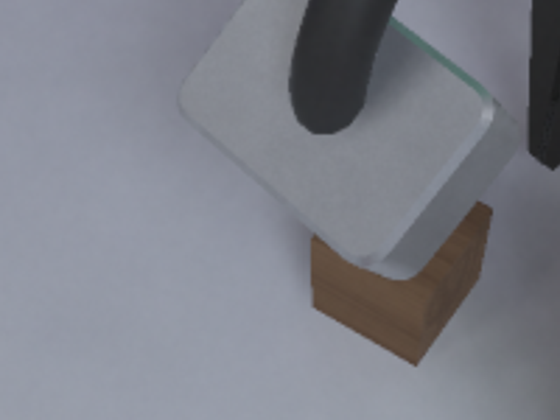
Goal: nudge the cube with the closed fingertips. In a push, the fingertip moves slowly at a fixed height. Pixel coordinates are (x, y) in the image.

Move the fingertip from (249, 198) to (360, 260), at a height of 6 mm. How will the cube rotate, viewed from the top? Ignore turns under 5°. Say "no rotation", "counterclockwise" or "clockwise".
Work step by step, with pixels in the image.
In the image, it goes mostly right.
The center of mass is at (399, 259). Projected to the push's height, it's at (397, 280).
The push's line passes through the center of mass.
Pushing right, through the center of mass, slides it with almost no turn.
Answer: no rotation
